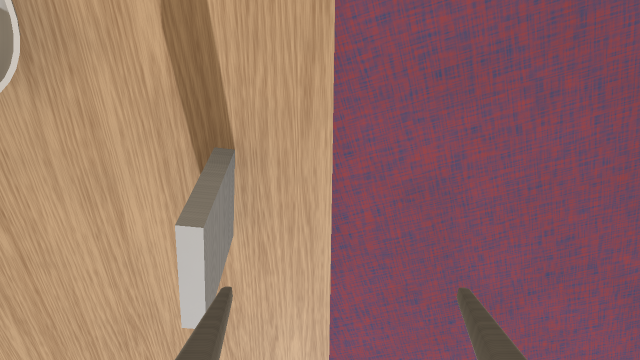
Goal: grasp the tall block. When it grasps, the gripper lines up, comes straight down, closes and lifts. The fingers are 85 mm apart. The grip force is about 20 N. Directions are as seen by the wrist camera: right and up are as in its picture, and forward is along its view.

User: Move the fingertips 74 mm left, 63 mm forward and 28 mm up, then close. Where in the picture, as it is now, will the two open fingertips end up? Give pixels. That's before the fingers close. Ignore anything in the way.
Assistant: (116, 207) and (278, 208)

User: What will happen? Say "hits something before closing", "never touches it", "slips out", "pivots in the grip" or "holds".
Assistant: holds

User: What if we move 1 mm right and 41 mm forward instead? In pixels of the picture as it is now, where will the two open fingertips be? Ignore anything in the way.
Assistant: (253, 268) and (432, 269)

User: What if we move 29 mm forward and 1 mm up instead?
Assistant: (245, 271) and (436, 272)

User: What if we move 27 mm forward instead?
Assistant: (245, 275) and (437, 276)

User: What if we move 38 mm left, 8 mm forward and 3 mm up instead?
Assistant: (141, 279) and (355, 280)
